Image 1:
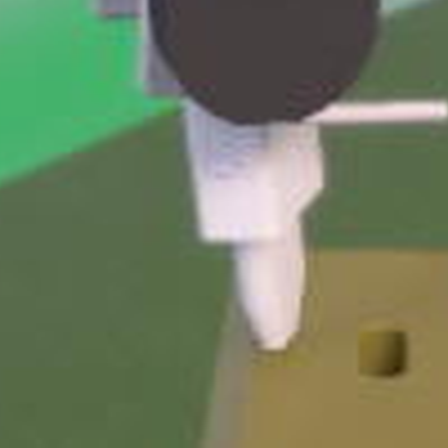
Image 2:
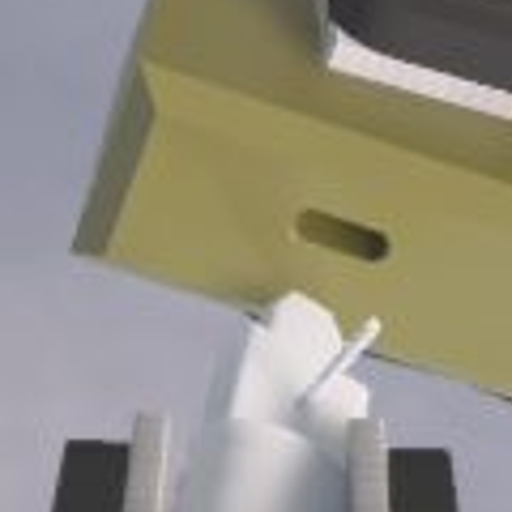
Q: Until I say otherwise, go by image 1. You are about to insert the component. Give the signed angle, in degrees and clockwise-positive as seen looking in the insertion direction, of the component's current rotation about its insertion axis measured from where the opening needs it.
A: +14°
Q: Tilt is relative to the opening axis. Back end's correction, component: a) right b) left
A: a
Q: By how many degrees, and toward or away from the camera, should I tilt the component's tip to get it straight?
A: 3 degrees, away from the camera.
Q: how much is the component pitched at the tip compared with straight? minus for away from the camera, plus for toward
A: +3°
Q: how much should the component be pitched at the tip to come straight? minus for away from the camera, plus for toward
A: -3°
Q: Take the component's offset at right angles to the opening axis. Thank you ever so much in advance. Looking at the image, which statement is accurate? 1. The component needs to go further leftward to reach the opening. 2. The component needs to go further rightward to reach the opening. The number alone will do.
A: 2
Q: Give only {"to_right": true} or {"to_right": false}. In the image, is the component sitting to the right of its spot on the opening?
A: {"to_right": false}
